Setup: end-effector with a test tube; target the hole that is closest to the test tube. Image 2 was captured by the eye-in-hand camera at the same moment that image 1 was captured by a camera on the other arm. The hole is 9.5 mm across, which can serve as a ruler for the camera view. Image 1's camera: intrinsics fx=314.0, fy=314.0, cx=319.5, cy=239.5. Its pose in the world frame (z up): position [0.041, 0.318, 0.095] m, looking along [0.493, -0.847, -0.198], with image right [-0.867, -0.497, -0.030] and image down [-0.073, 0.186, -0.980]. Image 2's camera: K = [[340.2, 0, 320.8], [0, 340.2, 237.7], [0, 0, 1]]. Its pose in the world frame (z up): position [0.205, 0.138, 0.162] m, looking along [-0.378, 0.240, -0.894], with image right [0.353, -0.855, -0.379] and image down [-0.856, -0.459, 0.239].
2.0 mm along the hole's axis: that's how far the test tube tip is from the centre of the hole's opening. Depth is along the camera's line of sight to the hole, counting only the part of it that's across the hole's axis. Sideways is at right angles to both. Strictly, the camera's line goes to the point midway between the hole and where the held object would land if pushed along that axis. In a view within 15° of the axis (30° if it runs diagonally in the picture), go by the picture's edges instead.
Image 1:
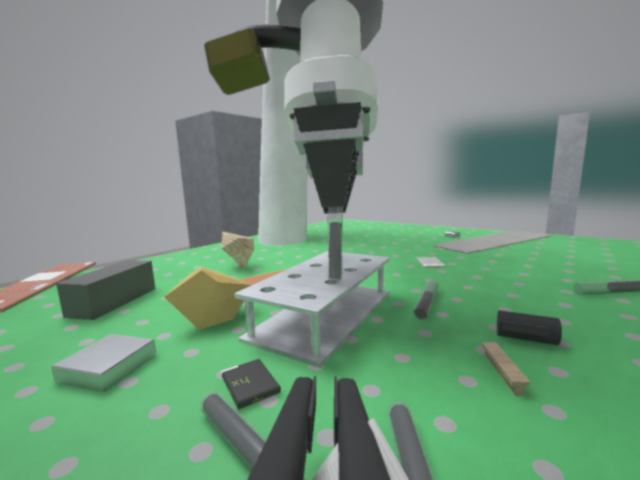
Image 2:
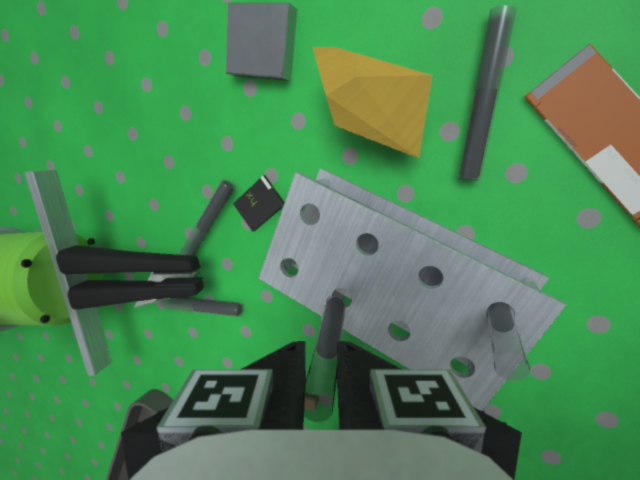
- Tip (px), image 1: (334, 279)
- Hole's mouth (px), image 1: (331, 281)
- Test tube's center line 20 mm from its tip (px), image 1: (335, 247)
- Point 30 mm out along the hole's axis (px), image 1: (330, 234)
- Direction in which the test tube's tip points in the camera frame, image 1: [-0.01, 1.00, -0.06]
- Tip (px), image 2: (335, 303)
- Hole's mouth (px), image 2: (341, 297)
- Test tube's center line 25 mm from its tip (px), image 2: (330, 333)
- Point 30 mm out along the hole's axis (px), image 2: (314, 330)
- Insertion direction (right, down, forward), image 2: [0.38, -0.24, 0.89]
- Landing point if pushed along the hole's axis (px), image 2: (337, 301)
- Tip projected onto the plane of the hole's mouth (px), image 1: (335, 283)
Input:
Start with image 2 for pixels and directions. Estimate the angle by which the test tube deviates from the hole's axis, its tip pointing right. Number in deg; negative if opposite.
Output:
-13
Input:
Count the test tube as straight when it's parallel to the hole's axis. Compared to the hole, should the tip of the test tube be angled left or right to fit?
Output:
Right.
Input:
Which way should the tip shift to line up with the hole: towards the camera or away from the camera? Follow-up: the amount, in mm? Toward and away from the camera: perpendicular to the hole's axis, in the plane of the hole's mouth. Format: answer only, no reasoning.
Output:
2.9 mm towards
